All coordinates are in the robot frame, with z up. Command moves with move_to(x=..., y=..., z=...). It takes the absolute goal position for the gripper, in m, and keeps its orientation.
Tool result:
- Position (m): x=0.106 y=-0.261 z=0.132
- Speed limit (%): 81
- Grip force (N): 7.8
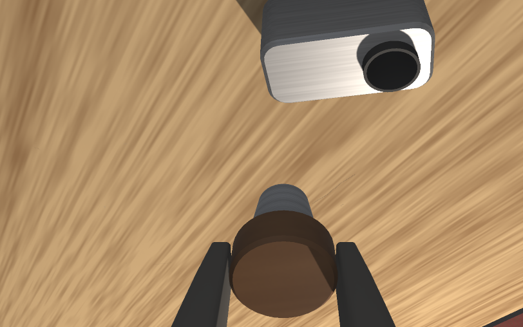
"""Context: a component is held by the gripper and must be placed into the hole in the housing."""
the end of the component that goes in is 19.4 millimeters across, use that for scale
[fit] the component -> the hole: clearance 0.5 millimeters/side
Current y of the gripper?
-0.261 m
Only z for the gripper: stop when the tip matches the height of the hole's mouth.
move_to(x=0.106, y=-0.261, z=0.062)
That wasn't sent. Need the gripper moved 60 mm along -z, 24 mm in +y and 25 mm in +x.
move_to(x=0.131, y=-0.237, z=0.072)
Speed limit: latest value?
81%
